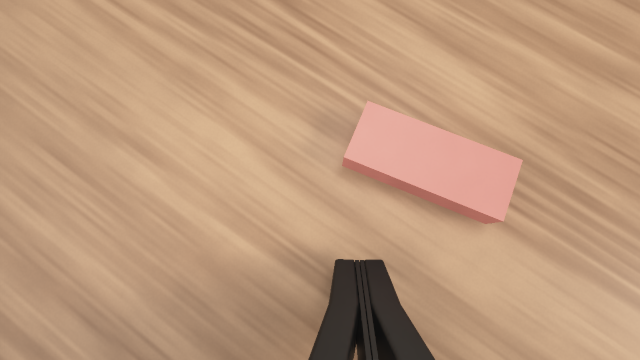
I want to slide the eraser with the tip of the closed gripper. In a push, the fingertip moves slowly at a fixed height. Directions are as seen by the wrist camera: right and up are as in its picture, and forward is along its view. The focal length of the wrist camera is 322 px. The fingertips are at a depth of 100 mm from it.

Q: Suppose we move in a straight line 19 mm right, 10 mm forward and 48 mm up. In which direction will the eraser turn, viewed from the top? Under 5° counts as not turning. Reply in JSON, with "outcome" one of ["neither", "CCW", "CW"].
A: {"outcome": "CW"}

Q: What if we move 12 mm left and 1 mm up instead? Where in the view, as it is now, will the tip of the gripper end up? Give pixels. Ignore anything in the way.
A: (318, 277)

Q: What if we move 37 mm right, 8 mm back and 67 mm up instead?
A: (490, 53)
